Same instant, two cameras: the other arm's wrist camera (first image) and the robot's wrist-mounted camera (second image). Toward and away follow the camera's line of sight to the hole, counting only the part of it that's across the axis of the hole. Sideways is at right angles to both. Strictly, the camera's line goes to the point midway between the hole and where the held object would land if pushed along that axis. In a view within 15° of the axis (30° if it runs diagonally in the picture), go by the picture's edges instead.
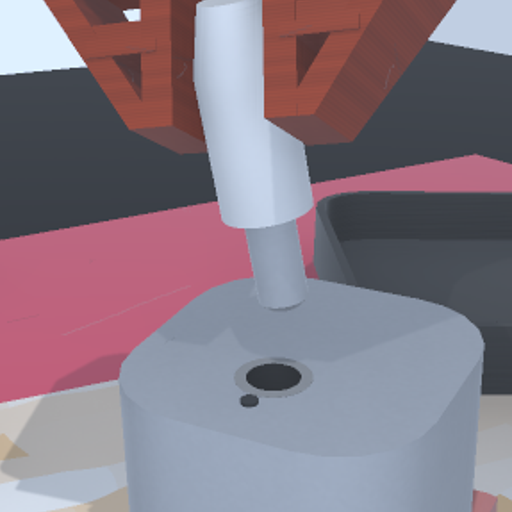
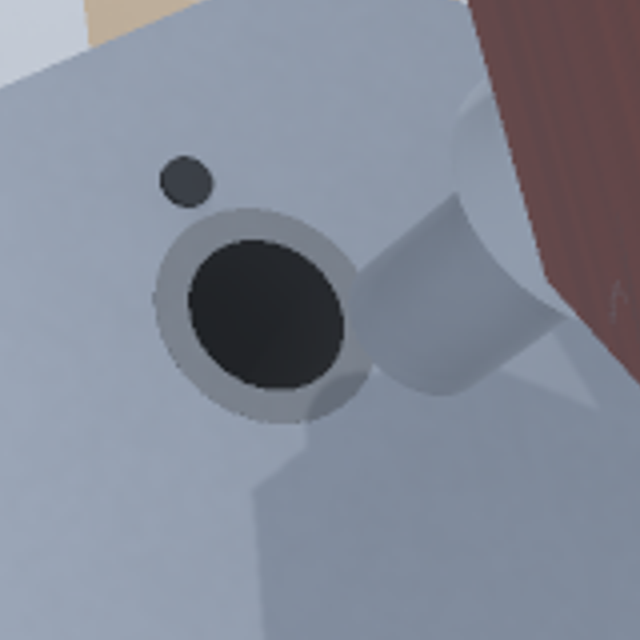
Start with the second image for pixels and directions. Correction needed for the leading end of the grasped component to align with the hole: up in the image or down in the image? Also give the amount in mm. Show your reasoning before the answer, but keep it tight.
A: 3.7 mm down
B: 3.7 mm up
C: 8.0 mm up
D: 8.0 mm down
Tip at [408, 333], hole at [266, 314]
Gap along the axis ≈ 7.2 mm
Pushed straight in, it lands at [325, 396]
Its miss has a component of 101.3 px down in the image
Scale that way ≈ 27.52 px/mm
Offset = 101.3 / 27.52 = 3.7 mm
Final answer: B

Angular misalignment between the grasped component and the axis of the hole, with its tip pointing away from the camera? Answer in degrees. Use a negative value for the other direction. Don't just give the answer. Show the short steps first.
If it were straight, the grasped component would be seen about 32° from end-on
It's seen about 41° from end-on
Its rear end leans 41 - 32 = 9° away from the camera, so its tip points towards the camera
Final answer: -9
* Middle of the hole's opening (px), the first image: [273, 377]
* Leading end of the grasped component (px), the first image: [284, 303]
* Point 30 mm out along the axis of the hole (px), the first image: [269, 113]
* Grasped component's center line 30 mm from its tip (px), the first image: [234, 33]
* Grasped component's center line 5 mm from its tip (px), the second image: [486, 273]
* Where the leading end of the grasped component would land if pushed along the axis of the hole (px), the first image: [285, 361]
